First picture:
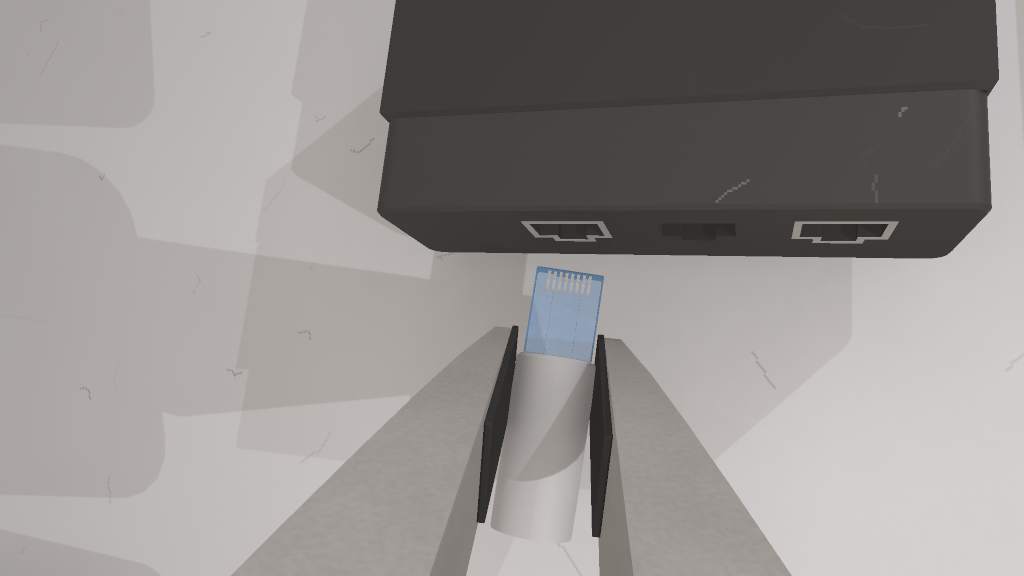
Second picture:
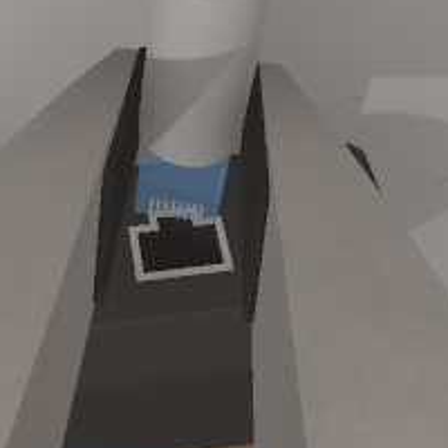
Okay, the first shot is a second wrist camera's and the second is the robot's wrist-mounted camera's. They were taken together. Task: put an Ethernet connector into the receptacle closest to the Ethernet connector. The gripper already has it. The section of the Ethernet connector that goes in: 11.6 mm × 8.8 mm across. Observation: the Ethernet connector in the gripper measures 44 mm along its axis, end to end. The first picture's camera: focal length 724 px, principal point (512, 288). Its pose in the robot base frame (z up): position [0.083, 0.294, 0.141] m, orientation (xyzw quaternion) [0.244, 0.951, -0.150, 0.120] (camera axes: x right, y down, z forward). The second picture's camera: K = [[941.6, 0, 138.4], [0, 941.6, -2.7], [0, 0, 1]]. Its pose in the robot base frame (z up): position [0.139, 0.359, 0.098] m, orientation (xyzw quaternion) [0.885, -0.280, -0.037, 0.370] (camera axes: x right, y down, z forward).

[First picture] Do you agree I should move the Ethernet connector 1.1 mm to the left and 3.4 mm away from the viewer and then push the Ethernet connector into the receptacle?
No. That move goes the wrong way. Swing the Ethernet connector's back end 4° to the right and 4° toward the viewer, pivoting on its tip. Twist it 15° anticlockwise, as seen from its back end. Shift the Ethernet connector 1.1 mm to the left and 3.4 mm toward the viewer. Then push it straight in.
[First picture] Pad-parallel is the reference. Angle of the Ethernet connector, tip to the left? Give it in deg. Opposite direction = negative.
-3
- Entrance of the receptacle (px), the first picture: (567, 229)
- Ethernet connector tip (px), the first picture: (570, 273)
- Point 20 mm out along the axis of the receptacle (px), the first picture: (557, 344)
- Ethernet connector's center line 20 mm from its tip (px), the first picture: (552, 387)
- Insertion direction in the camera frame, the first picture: [0.10, -0.97, 0.21]
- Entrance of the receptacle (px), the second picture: (180, 248)
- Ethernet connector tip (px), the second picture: (176, 200)
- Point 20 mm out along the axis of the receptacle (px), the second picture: (186, 164)
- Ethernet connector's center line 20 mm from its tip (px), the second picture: (193, 104)
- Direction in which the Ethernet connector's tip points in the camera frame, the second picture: [-0.09, 0.77, 0.63]
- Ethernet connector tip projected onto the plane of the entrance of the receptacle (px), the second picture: (174, 227)
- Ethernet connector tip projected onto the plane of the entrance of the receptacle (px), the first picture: (573, 235)
